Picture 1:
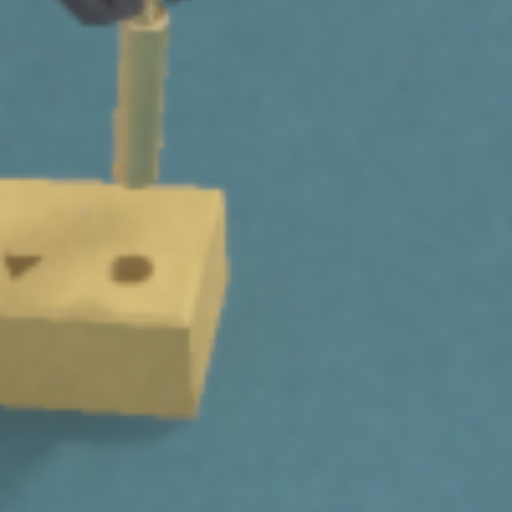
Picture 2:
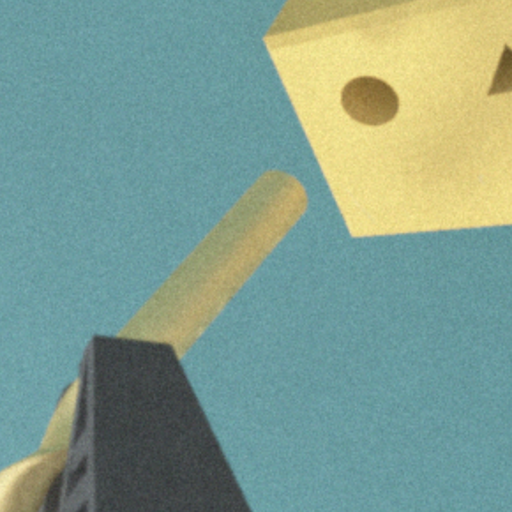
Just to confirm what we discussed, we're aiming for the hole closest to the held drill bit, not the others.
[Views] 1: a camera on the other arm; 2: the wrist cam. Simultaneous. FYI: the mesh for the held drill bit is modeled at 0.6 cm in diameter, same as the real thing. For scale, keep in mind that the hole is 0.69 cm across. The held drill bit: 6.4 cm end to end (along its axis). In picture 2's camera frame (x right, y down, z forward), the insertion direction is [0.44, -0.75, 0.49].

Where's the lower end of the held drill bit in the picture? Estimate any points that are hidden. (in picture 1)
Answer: [135, 177]
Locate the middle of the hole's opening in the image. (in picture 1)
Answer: [130, 269]
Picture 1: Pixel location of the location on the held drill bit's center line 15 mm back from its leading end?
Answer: [140, 94]
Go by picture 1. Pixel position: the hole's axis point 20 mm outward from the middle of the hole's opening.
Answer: [120, 155]
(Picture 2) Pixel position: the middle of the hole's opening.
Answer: [369, 101]
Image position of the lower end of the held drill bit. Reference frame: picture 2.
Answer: [285, 190]
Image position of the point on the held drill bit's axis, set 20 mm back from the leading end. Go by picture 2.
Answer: [180, 310]
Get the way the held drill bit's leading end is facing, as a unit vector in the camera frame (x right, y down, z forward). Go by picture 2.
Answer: [0.59, -0.66, 0.47]
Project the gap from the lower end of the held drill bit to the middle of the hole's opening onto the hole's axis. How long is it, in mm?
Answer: 18.5 mm
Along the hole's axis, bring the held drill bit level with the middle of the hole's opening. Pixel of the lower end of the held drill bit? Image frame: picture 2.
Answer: [341, 85]
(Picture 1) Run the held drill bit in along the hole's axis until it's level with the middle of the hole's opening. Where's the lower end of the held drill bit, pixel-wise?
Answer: [144, 283]
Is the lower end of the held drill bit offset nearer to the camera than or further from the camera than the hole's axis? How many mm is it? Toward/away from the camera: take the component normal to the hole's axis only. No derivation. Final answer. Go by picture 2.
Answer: 0.3 mm nearer
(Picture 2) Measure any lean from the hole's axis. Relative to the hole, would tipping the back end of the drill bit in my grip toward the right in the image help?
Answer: Yes
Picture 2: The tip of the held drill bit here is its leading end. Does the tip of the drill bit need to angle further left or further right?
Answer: Further left
